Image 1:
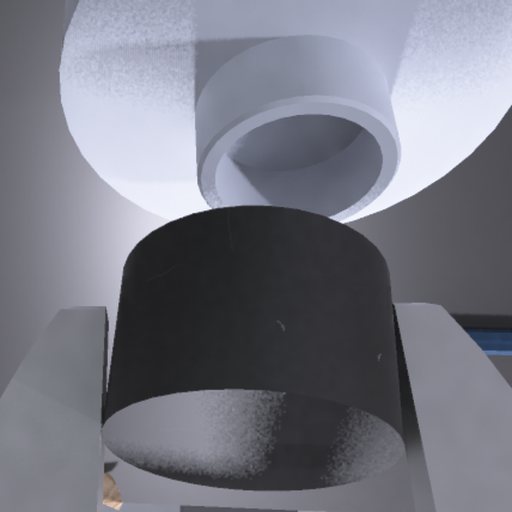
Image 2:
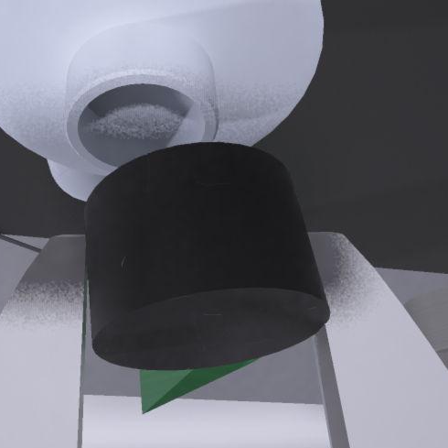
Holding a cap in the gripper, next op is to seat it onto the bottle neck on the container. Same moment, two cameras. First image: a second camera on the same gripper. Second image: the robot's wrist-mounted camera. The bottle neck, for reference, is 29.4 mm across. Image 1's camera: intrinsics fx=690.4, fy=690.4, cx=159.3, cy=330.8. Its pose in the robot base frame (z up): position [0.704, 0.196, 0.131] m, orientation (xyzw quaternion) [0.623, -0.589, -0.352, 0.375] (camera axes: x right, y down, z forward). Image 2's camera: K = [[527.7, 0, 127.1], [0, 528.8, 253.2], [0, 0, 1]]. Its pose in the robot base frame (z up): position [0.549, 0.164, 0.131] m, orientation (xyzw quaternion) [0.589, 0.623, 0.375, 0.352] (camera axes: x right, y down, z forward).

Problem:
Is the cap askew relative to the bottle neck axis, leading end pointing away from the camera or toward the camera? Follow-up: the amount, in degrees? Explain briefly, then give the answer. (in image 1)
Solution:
If it were straight, the cap would be seen about 59° from end-on
It's seen about 58° from end-on
Its back end leans 59 - 58 = 1° toward the camera, so its leading end points away from the camera
Answer: 1° away
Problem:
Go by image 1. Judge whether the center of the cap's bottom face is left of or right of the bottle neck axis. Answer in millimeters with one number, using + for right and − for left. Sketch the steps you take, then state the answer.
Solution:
Leading end at (252, 286), bottle neck at (297, 175)
Gap along the axis ≈ 18.3 mm
Pushed straight on, it lands at (244, 181)
Its miss has a component of 53.3 px left
Scale that way ≈ 6.9 px/mm
Offset = 53.3 / 6.9 = 7.7 mm
Answer: -7.7
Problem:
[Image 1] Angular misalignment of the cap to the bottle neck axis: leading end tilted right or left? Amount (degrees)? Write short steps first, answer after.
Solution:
Leading end at (252, 286)
20 mm back along its center line: (248, 425)
If it were straight, that would be at (263, 426)
The difference has a component of 14.3 px left
At about 8.24 px/mm, that's 14.3 / 8.24 = 1.7 mm
Its back end leans asin(1.7 / 20) = 5° that way, so its leading end points right
Answer: 5° right
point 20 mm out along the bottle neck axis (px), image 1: (311, 292)
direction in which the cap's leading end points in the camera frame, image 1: [0.09, -0.88, 0.47]
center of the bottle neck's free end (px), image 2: (141, 131)
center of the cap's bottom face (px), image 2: (187, 208)
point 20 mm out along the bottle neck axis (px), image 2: (142, 221)
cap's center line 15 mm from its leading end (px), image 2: (200, 288)
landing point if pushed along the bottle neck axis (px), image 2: (181, 126)
